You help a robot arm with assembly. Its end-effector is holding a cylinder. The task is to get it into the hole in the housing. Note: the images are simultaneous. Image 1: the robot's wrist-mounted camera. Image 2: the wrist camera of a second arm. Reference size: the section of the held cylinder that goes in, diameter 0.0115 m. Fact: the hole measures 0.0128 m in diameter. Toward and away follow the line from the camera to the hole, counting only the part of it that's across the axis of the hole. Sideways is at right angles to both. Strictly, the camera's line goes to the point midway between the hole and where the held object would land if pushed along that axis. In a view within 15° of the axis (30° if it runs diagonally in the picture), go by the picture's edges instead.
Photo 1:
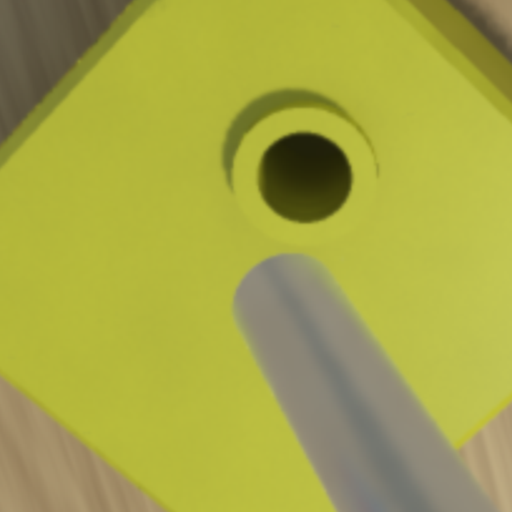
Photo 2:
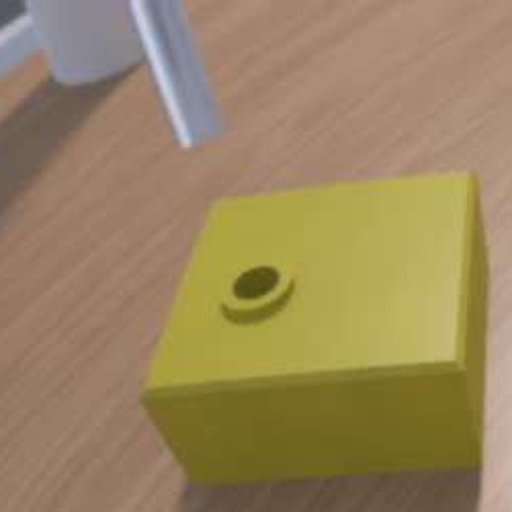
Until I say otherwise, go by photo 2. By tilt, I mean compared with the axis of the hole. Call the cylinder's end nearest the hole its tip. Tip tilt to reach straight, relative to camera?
20° away from the camera.

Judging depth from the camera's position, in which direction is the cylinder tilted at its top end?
Away from the camera's position

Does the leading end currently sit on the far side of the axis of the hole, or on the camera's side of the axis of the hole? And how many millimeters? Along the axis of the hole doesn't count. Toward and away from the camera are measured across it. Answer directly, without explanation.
Far side, 0.1 mm

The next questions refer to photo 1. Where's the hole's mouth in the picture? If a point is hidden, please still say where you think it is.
x=304, y=178

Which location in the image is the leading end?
x=285, y=302

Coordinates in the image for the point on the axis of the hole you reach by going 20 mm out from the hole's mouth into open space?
x=296, y=228

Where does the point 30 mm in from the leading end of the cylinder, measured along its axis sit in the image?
x=380, y=455

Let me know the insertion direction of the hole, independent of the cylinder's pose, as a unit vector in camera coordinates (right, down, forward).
[0.01, -0.35, 0.94]

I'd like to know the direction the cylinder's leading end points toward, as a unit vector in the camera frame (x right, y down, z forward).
[-0.33, -0.42, 0.85]

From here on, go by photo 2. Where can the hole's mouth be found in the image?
x=255, y=282

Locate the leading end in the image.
x=201, y=138

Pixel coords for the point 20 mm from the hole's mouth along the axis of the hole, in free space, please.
x=232, y=220

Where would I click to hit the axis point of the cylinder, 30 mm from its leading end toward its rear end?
x=157, y=13

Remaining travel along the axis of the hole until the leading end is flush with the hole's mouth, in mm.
43.7 mm

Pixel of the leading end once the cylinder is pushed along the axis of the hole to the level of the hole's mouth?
x=255, y=282

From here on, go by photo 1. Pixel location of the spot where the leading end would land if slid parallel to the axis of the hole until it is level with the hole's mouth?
x=305, y=177

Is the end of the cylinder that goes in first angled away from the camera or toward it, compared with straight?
toward
